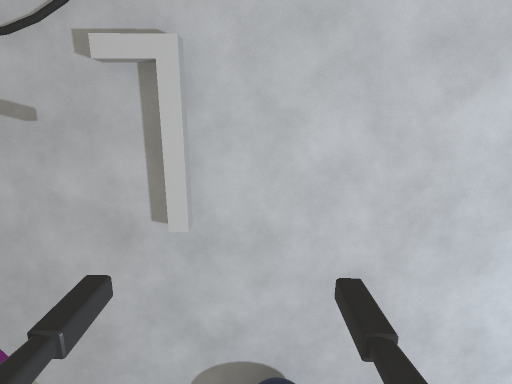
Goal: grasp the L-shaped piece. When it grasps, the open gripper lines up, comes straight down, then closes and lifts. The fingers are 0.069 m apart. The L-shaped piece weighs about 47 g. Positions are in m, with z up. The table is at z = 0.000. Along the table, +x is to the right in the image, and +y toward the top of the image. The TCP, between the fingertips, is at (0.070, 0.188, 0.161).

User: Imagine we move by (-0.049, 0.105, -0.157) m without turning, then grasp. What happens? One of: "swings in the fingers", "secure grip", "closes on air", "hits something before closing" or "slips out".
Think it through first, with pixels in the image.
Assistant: Open fingertips: (125, 38) and (220, 40)
Their height above the table: 0.004 m
Way in: a finger hits the L-shaped piece at (107, 38).
Answer: hits something before closing

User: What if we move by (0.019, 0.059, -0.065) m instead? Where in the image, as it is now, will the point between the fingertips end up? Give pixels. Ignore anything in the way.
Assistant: (273, 100)

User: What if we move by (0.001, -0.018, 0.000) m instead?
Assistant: (230, 335)

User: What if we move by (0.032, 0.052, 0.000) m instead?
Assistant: (338, 115)

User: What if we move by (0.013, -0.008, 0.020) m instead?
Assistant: (269, 359)

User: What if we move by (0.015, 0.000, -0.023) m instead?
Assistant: (268, 253)

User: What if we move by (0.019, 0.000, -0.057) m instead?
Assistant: (274, 223)

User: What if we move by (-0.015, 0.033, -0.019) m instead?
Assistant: (184, 172)
